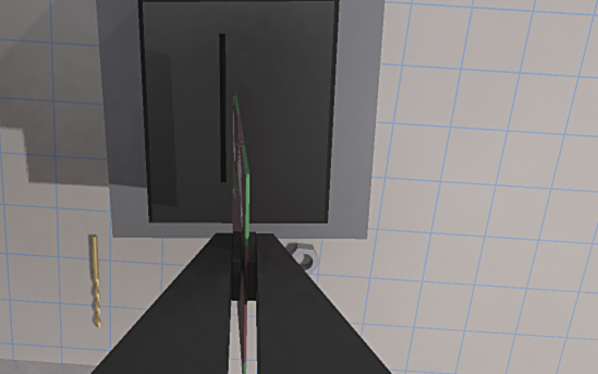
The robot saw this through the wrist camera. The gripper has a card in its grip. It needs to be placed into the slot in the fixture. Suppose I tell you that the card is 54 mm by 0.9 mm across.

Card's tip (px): (234, 169)
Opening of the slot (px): (222, 111)
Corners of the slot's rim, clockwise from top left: (219, 35), (224, 35), (225, 181), (220, 181)
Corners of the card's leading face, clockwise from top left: (233, 94), (235, 94), (234, 237), (232, 237)
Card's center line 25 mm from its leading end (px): (236, 194)
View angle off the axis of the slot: 12°
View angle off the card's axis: 18°
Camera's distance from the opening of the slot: 27.3 cm
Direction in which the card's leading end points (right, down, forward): [-0.02, -0.41, 0.91]
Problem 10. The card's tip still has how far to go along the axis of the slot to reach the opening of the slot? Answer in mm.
Can't tell exactly from nearly end-on: probably 4 to 32 mm. A look from the side would settle it.
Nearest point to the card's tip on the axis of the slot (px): (219, 129)
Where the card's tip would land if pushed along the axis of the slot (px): (235, 147)
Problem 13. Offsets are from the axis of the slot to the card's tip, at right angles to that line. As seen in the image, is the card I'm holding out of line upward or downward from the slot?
downward
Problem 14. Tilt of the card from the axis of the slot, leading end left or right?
Left
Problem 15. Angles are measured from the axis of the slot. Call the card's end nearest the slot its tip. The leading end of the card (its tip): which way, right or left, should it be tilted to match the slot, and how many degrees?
Right, 3°
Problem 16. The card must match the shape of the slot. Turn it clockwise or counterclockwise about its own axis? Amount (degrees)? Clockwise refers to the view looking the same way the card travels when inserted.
0°
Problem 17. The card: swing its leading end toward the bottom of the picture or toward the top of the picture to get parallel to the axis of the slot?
Down
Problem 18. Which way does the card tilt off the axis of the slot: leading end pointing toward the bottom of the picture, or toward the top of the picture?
Up
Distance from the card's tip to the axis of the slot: 14.7 mm
